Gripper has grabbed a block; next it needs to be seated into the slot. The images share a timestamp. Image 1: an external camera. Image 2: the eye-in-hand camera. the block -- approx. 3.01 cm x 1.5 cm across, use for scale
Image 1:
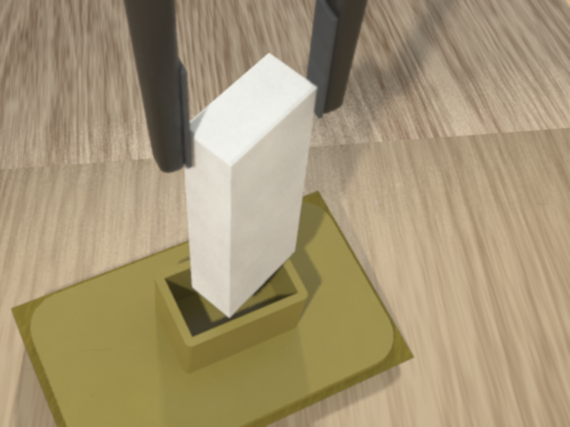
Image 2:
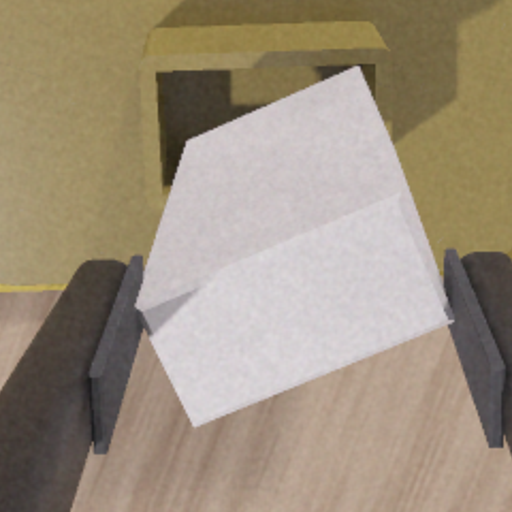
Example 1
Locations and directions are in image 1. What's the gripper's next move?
Tilt the block's tail end 4 deg right, pivoting on its leading end. Roll it 23 deg clockwise, as seen from its tail end. Shift the block 3 mm left. Then guide it straight in.
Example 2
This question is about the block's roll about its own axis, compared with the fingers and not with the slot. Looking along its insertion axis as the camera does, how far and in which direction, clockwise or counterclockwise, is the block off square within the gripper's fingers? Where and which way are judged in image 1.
It's 23° counterclockwise off square in the fingers.
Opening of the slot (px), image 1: x=231, y=285
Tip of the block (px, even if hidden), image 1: x=244, y=269
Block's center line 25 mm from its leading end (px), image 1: x=245, y=230
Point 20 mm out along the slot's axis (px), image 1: x=236, y=257
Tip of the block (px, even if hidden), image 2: x=290, y=144
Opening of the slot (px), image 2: x=267, y=130
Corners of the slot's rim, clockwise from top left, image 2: x=155, y=71, x=375, y=63, x=375, y=187, x=162, y=195
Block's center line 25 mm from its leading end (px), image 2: x=291, y=181
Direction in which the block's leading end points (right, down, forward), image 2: [0.03, -0.28, 0.96]
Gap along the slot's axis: 9 mm
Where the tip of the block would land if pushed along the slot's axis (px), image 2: x=288, y=130
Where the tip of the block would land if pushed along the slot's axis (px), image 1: x=241, y=281
